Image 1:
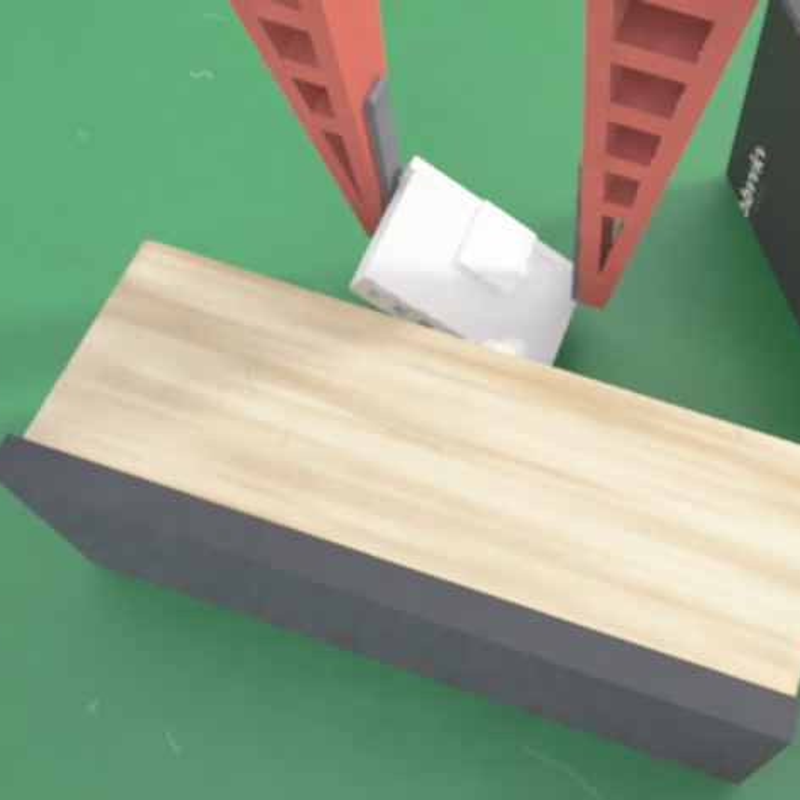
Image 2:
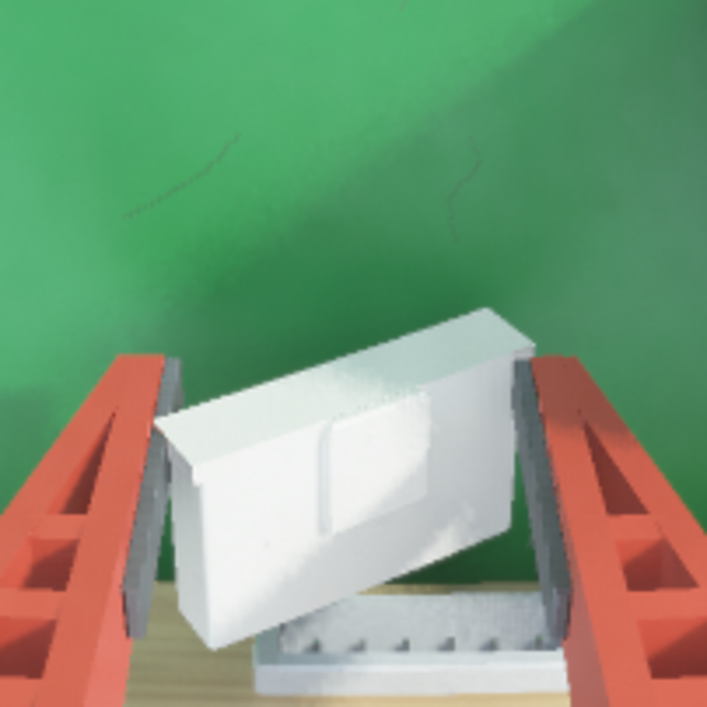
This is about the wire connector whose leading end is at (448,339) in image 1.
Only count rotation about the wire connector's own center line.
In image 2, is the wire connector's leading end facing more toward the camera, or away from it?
Away
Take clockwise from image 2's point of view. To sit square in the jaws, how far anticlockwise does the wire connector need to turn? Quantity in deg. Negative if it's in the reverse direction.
-32
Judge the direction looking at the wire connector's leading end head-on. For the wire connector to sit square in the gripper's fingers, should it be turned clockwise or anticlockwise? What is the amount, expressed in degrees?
Anticlockwise, 32°
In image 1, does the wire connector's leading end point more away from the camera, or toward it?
Toward
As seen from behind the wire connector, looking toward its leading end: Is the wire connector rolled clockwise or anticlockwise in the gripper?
Anticlockwise
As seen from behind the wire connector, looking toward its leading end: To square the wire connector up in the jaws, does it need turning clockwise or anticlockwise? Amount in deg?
Clockwise, 32°
